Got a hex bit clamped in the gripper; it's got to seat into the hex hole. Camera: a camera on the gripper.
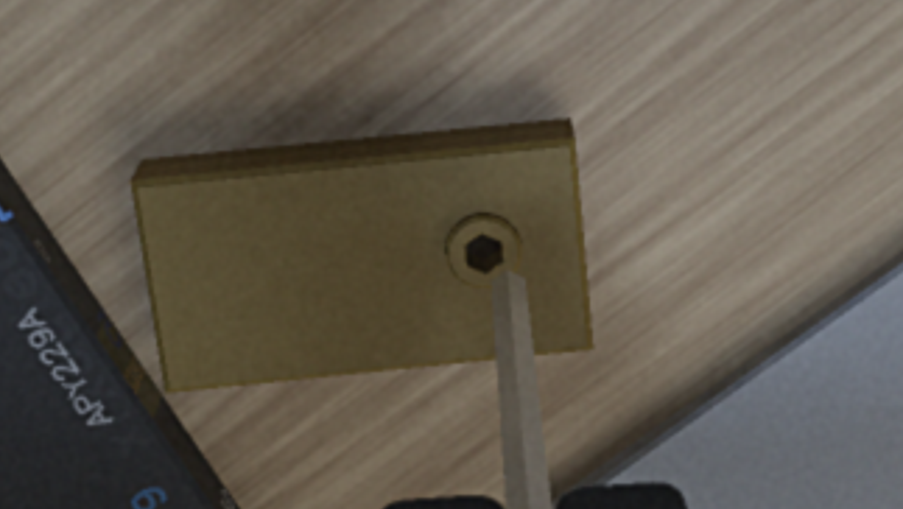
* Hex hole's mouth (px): (483, 253)
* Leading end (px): (508, 287)
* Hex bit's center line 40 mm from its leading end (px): (525, 479)
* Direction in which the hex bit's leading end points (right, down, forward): [-0.08, -0.30, 0.95]
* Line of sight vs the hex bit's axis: 19.7 degrees
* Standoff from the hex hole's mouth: 10.6 mm
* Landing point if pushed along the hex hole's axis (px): (505, 250)

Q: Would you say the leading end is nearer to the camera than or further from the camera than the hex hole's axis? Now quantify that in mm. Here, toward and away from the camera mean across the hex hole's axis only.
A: Nearer, 0.2 mm

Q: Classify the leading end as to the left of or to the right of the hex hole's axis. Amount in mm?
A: Right, 2.1 mm
